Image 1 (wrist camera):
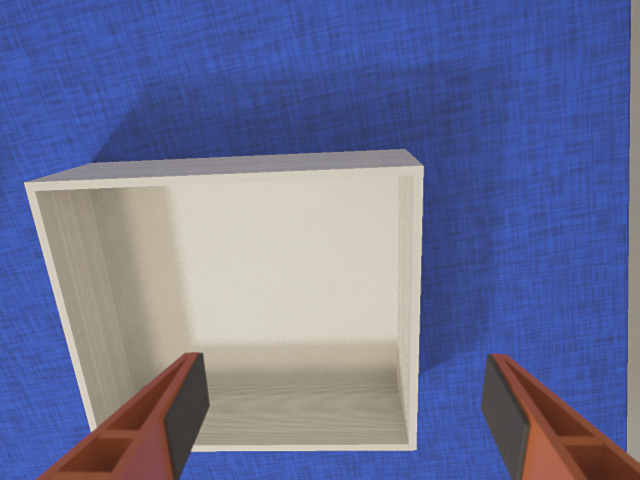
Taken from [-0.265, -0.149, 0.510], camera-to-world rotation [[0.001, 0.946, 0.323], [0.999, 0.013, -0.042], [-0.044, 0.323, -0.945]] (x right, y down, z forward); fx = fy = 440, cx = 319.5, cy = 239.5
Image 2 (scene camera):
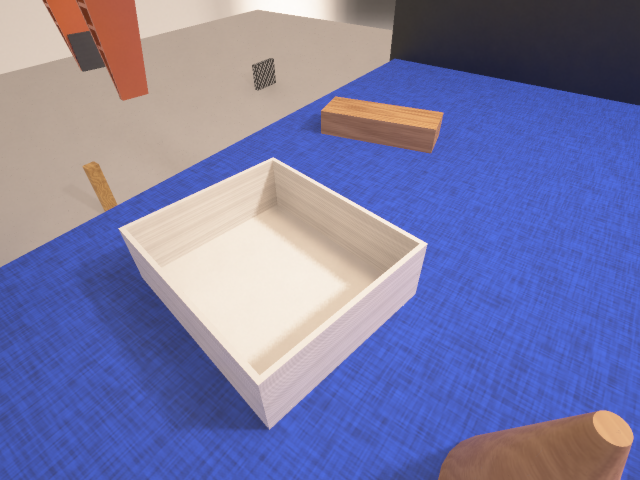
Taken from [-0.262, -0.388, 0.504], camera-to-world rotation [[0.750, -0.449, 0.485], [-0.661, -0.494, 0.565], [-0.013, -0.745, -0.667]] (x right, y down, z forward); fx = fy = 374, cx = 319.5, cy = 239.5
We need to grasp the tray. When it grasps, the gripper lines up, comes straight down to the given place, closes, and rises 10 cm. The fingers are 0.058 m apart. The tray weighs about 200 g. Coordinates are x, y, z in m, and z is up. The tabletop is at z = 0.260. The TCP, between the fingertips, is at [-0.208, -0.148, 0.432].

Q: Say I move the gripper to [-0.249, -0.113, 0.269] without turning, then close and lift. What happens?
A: The fingers miss it, and close on air.

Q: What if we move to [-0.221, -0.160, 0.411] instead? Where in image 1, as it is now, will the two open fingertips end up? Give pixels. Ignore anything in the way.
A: [178, 278] and [412, 278]

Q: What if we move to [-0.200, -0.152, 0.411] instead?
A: [217, 353] and [439, 354]

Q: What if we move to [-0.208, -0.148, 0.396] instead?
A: [242, 302] and [444, 302]
